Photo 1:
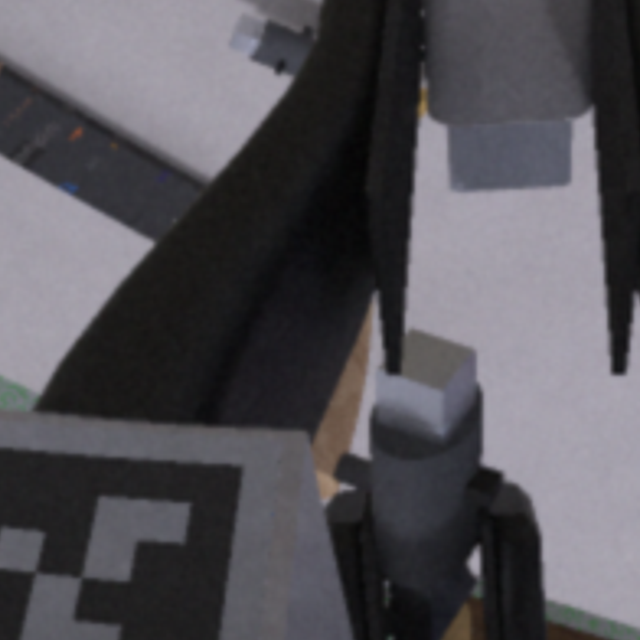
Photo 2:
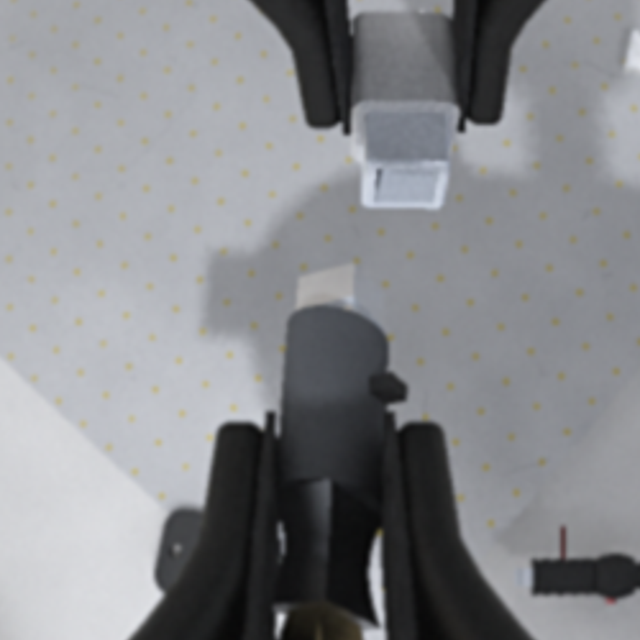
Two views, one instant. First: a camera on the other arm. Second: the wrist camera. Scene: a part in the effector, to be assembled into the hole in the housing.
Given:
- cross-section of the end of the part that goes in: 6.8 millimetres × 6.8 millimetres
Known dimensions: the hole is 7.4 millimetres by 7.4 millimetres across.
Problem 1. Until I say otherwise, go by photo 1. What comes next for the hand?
Tilt the part's tail end 3° to the right and 4° further from the camera, pivoting on its tip. Turn it 29° clockwise, as seen from its tail end. Move the part 7.7 mm to the right and 6.9 mm further from the camera. Then push it straight in.

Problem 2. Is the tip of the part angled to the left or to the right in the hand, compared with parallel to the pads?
Right

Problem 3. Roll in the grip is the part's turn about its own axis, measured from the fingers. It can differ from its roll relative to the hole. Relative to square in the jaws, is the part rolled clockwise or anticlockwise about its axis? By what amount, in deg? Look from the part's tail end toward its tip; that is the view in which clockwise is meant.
29° anticlockwise
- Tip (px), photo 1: [426, 358]
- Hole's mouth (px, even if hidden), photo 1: [506, 156]
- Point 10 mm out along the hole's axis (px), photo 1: [507, 243]
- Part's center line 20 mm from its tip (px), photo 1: [427, 506]
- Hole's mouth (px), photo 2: [405, 186]
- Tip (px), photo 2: [341, 284]
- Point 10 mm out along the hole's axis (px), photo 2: [408, 257]
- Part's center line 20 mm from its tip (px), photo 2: [332, 454]
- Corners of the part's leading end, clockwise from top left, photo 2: [298, 276], [354, 261], [383, 292], [329, 306]
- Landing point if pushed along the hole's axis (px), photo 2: [341, 154]
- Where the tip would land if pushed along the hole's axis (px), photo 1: [416, 210]

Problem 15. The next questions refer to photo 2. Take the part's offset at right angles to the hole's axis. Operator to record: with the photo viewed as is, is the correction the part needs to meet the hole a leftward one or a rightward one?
Rightward
